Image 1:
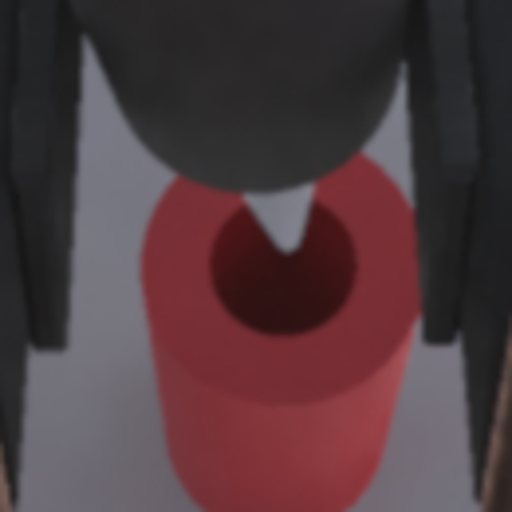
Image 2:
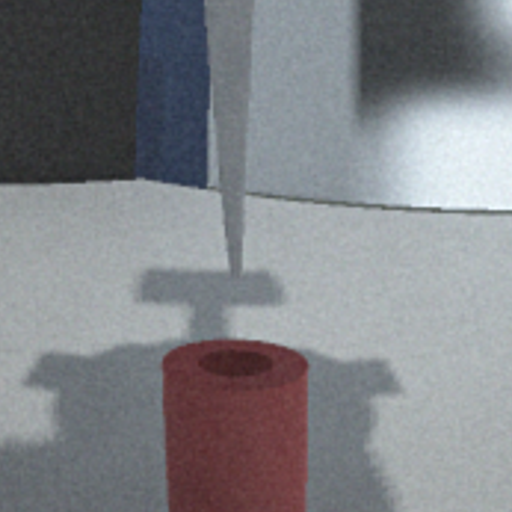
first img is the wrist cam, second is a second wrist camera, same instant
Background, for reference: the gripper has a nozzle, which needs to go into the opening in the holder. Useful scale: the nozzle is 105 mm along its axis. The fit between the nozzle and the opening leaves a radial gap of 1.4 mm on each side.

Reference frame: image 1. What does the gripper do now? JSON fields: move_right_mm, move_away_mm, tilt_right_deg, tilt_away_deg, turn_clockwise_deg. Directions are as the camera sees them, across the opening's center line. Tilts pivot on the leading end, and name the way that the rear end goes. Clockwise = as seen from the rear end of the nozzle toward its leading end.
{"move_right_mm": -0.2, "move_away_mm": 2.5, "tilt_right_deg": 2, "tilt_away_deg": 8, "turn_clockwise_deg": 0}
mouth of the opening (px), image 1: (283, 264)
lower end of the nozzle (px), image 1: (287, 237)
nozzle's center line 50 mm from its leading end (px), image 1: (259, 73)
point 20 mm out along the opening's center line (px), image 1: (287, 183)
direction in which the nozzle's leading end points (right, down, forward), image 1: [0.00, 0.29, 0.96]
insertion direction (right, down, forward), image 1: [-0.04, 0.41, 0.91]
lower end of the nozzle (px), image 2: (235, 275)
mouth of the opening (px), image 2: (235, 362)
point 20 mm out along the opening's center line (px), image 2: (235, 243)
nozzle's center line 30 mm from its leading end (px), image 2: (230, 78)
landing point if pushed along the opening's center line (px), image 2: (236, 368)
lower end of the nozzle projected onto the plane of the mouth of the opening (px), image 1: (284, 296)
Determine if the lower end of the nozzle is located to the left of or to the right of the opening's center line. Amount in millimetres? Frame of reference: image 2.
0 mm
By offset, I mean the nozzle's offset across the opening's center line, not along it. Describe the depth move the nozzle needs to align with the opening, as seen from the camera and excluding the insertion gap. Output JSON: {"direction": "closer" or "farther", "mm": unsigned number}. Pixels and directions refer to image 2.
{"direction": "farther", "mm": 3}
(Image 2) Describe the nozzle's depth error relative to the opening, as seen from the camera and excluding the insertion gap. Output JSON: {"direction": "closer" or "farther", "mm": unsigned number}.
{"direction": "closer", "mm": 3}
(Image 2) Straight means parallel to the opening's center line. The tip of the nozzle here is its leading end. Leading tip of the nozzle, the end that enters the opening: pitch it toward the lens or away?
Toward the lens
